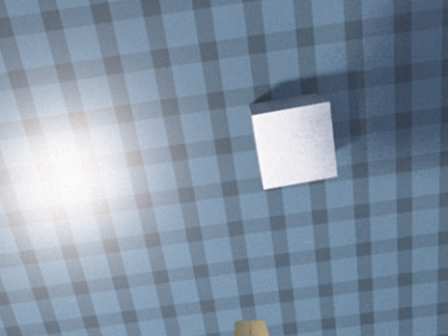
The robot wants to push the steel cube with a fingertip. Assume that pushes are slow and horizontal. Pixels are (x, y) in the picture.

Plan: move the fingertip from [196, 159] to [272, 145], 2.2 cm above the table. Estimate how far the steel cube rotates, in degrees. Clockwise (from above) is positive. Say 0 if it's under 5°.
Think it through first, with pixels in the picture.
In the picture, it goes mostly right.
The center of mass is at [290, 139].
The push's line passes through the center of mass.
Pushing right, through the center of mass, slides it with almost no turn.
Answer: 0
